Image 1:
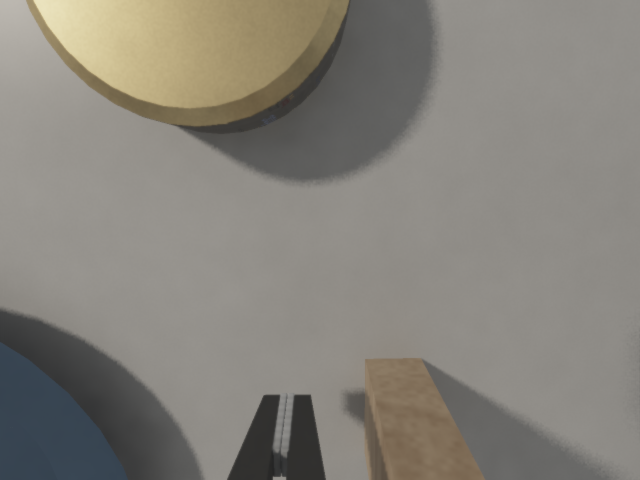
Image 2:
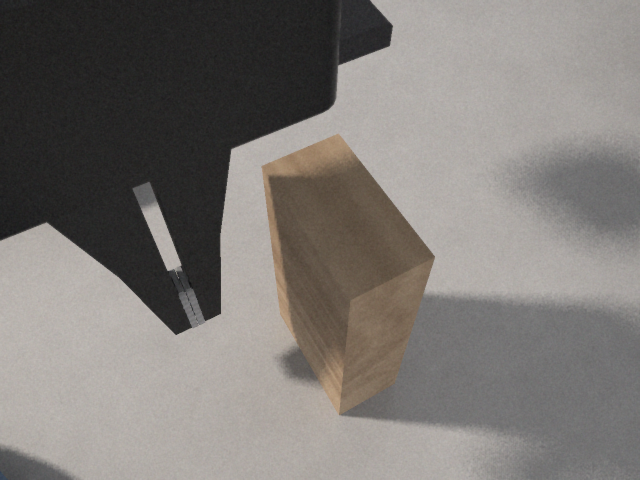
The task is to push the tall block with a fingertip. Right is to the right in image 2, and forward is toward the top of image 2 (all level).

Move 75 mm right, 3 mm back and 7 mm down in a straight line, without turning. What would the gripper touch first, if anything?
The tall block
